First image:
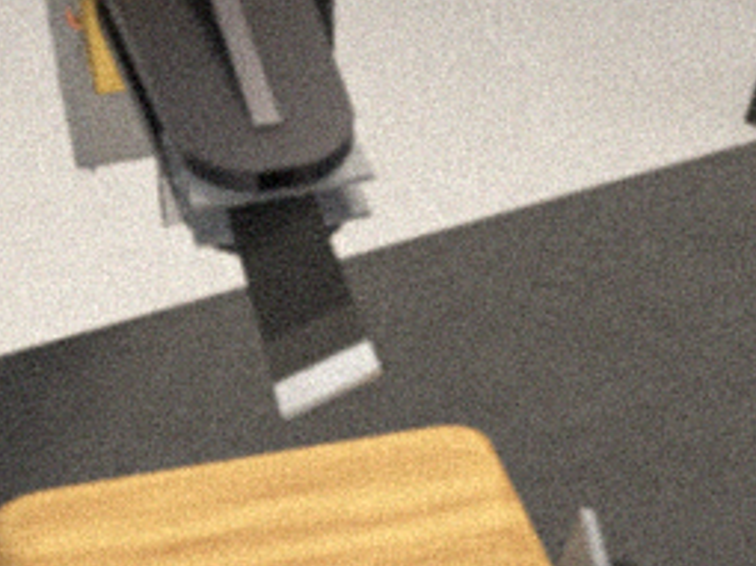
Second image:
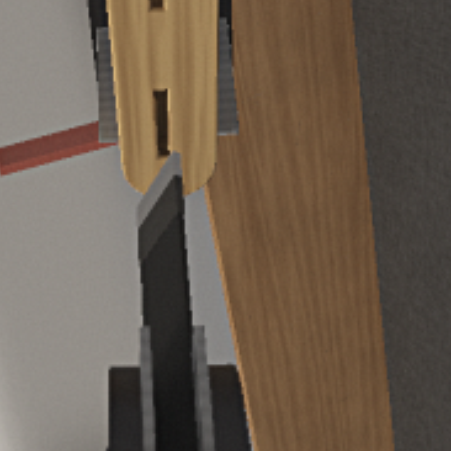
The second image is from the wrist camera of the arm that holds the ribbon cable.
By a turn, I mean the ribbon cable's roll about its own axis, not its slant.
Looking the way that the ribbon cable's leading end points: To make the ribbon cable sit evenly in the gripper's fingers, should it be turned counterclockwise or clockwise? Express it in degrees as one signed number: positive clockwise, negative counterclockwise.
-24
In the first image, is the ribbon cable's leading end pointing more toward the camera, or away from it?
Toward
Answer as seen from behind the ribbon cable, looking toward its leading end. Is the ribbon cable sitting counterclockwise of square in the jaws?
No
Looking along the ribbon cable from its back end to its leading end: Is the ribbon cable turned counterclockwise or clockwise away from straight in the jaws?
Clockwise
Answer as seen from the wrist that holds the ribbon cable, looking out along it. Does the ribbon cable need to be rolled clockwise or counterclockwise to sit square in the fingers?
Counterclockwise
